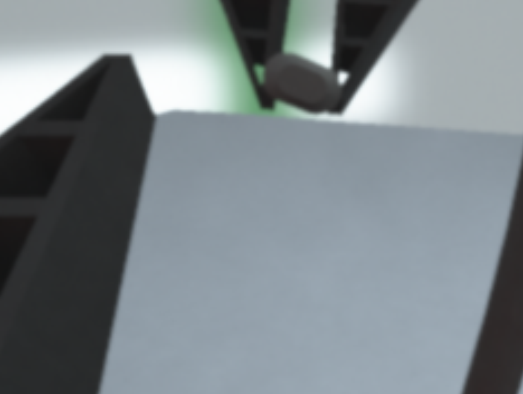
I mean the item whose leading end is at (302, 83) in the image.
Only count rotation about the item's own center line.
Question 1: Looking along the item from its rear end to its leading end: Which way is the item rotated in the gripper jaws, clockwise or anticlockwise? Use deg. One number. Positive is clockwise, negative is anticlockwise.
-18
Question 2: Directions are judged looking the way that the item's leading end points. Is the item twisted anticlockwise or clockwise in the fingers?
anticlockwise
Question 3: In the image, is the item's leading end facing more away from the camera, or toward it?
toward
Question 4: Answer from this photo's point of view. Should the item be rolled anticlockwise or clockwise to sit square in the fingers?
anticlockwise
